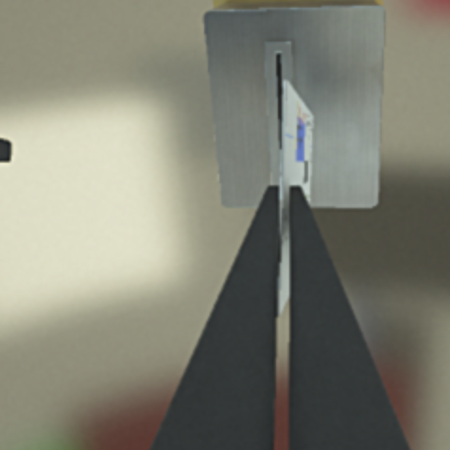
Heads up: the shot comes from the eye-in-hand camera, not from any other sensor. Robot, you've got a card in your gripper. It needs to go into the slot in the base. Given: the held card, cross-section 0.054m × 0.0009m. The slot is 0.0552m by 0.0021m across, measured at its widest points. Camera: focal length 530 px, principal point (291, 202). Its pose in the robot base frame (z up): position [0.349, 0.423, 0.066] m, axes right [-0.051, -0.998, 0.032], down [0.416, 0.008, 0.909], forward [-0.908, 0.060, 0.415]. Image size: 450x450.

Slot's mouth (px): (280, 120)
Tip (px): (309, 186)
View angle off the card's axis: 5°
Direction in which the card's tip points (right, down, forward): [0.11, -0.07, 0.99]

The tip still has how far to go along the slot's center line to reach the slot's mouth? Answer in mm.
Unclear from this far: about 7 to 31 mm. A closer look would help.
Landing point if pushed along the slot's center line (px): (310, 162)
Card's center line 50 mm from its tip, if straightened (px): (305, 250)
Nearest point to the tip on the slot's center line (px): (276, 140)

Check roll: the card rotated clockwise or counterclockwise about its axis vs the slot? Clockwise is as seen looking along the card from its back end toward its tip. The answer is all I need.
Clockwise

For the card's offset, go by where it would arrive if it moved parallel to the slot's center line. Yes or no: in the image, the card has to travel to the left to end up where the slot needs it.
Yes

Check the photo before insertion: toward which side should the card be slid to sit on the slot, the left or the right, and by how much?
The left, 14.9 mm

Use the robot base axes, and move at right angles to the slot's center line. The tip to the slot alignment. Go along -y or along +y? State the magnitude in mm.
+y, 12.0 mm

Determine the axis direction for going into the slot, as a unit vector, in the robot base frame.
[-1.00, 0.00, 0.00]

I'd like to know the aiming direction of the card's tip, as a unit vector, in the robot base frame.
[-0.94, -0.05, 0.35]

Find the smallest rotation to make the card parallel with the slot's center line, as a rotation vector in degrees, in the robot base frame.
[0, -21, -3]

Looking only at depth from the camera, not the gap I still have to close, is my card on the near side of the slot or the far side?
It's on the far side.

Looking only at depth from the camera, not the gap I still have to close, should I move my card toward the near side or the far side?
Toward the near side.

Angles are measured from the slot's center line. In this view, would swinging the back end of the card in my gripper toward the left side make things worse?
Yes

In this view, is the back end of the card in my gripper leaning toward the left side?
Yes

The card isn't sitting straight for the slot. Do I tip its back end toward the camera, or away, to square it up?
Away

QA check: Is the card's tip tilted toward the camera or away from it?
The tip is tilted 20° away from the camera.
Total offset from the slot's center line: 22.3 mm
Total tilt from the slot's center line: 21°
